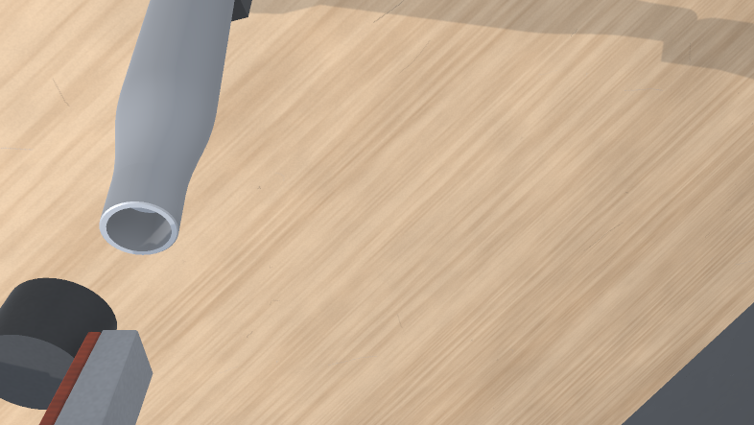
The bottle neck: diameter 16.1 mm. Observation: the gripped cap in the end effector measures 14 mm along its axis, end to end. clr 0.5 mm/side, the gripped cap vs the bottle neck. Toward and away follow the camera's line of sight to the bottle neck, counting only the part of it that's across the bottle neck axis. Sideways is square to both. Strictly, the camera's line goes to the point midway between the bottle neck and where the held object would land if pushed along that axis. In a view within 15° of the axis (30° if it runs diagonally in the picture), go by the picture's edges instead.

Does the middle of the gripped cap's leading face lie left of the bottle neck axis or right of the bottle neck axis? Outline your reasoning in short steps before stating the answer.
Leading end at (63, 315), bottle neck at (139, 229)
Gap along the axis ≈ 21.7 mm
Pushed straight on, it lands at (87, 236)
Its miss has a component of 48.3 px left
Scale that way ≈ 5.04 px/mm
Offset = 48.3 / 5.04 = 9.6 mm
Answer: Left

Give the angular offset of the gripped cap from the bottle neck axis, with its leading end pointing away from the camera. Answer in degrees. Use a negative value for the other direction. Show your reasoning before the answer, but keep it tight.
Leading end at (63, 315)
10 mm back along its center line: (40, 354)
If it were straight, that would be at (50, 357)
The difference has a component of 0.1 px towards the camera
At about 3.37 px/mm, that's 0.1 / 3.37 = 0.0 mm
Its tail end leans asin(0.0 / 10) = 0° that way
Answer: 0

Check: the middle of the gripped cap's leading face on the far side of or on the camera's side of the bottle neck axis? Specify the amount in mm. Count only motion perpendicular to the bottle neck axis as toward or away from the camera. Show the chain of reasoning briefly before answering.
Leading end at (63, 315), bottle neck at (139, 229)
Gap along the axis ≈ 21.7 mm
Pushed straight on, it lands at (87, 236)
Its miss has a component of 16.3 px away from the camera
Scale that way ≈ 3.3 px/mm
Offset = 16.3 / 3.3 = 4.9 mm
Answer: Far side, 4.9 mm

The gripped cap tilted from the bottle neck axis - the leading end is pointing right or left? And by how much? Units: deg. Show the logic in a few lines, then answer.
Leading end at (63, 315)
10 mm back along its center line: (40, 354)
If it were straight, that would be at (50, 357)
The difference has a component of 10.7 px left
At about 6.0 px/mm, that's 10.7 / 6.0 = 1.8 mm
Its tail end leans asin(1.8 / 10) = 10° that way, so its leading end points right
Answer: Right, 10 deg
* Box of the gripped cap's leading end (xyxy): [8, 276, 117, 350]
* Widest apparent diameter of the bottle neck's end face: 80 px
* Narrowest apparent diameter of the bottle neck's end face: 53 px
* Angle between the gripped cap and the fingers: 0 deg
